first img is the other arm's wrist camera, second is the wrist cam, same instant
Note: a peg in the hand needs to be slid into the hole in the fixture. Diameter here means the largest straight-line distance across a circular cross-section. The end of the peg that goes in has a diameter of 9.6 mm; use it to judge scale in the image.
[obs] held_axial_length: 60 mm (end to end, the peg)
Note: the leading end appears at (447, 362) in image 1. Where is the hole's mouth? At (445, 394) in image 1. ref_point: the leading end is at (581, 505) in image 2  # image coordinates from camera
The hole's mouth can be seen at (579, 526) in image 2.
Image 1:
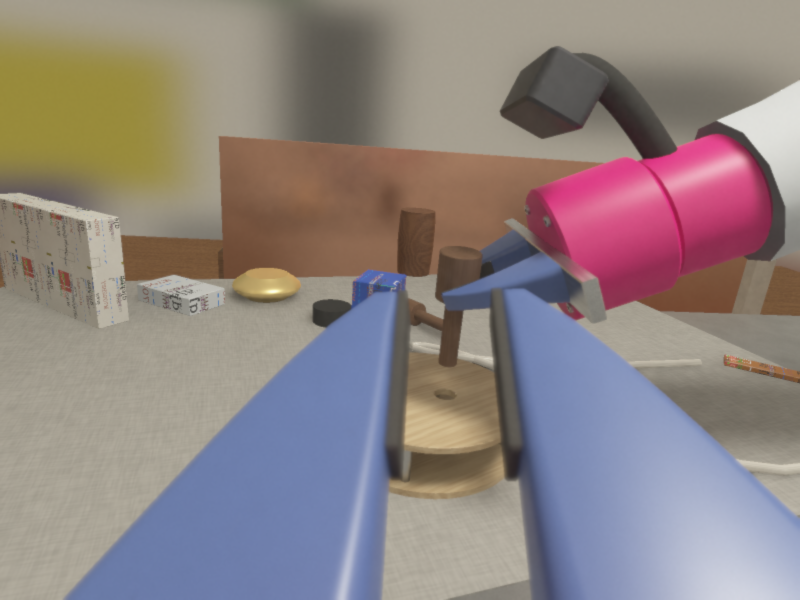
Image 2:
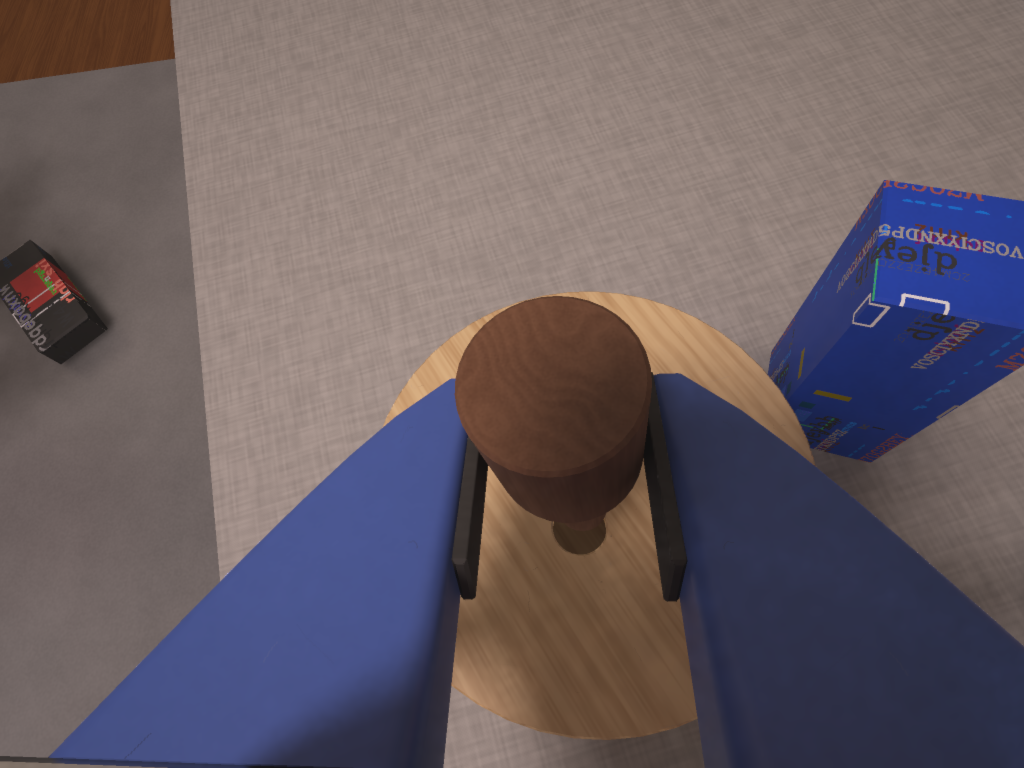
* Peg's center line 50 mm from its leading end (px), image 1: (458, 271)
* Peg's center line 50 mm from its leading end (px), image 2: (558, 413)
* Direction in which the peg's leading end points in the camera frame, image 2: [0.17, 0.39, 0.90]
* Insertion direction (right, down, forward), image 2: [0.10, 0.40, 0.91]
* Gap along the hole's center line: 18.2 mm
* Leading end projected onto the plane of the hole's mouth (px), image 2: (580, 523)
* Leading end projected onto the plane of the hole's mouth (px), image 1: (444, 393)

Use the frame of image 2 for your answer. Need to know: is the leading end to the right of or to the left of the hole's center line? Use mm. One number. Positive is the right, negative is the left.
0.3

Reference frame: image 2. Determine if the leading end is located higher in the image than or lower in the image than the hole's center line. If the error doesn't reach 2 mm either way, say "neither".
neither

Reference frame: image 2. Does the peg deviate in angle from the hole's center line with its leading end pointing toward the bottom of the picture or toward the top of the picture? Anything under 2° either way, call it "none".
none

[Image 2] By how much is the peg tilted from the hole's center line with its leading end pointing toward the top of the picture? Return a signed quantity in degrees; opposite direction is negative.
0.0

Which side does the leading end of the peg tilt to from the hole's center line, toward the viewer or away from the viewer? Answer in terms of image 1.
Away

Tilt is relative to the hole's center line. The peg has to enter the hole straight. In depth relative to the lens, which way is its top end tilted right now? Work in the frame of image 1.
Toward the lens
